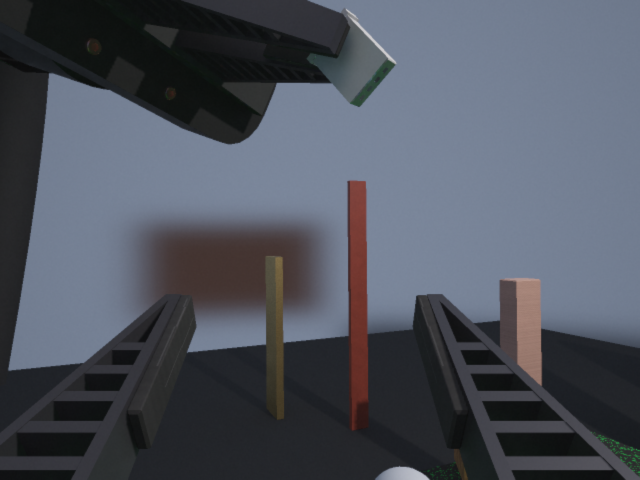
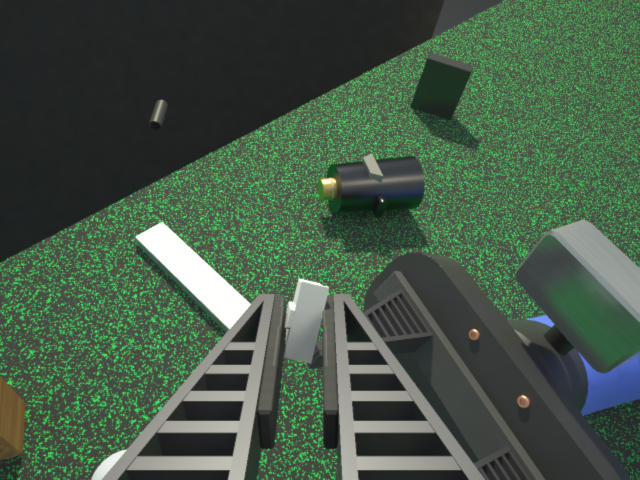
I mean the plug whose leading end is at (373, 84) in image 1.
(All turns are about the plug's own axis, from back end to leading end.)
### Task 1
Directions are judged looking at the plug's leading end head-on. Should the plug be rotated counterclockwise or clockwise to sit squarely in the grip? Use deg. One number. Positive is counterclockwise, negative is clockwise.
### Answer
-13.6
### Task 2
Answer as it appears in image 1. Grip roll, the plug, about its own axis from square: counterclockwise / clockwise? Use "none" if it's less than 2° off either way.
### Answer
Counterclockwise
